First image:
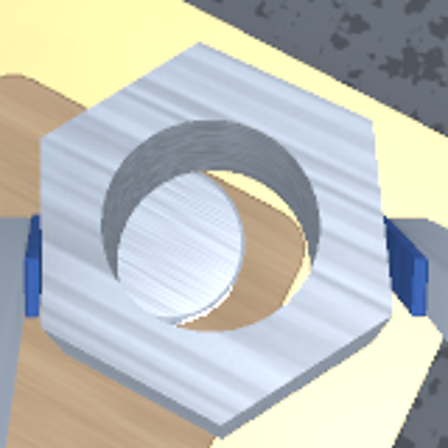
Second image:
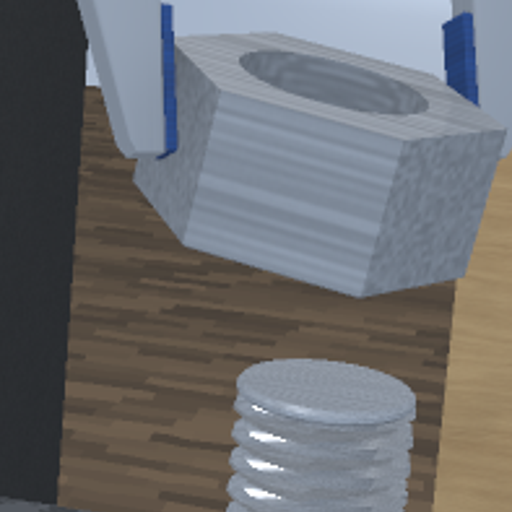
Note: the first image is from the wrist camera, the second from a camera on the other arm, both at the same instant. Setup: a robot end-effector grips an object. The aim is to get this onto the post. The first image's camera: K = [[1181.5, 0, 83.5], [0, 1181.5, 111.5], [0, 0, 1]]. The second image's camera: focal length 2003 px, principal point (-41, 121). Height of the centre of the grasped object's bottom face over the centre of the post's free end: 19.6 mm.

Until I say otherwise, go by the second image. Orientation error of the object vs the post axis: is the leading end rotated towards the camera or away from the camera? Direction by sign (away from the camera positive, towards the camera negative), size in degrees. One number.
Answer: 5
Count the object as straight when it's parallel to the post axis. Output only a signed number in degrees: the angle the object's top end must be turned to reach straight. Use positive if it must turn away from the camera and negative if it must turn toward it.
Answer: 5
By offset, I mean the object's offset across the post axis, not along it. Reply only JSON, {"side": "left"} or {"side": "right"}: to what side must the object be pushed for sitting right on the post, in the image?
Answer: {"side": "right"}
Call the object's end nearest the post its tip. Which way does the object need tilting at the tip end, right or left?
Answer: Right
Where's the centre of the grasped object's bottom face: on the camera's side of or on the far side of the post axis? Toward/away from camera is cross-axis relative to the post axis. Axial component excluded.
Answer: Far side
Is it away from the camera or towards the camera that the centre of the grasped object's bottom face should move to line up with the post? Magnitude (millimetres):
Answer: 3 mm towards
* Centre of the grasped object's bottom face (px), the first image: (212, 261)
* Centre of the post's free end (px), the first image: (166, 241)
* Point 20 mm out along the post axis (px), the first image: (177, 226)
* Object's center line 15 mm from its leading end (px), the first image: (210, 234)
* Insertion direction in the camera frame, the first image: [0.00, 0.21, 0.98]
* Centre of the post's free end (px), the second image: (326, 384)
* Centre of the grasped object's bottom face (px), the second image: (294, 229)
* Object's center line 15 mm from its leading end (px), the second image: (323, 121)
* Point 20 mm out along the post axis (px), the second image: (340, 235)
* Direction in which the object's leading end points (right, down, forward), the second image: [-0.19, 0.94, 0.29]
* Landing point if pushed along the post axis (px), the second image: (282, 373)
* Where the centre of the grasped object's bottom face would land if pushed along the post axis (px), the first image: (197, 272)
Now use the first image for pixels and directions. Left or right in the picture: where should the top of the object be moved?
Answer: Right
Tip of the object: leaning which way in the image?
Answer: Right
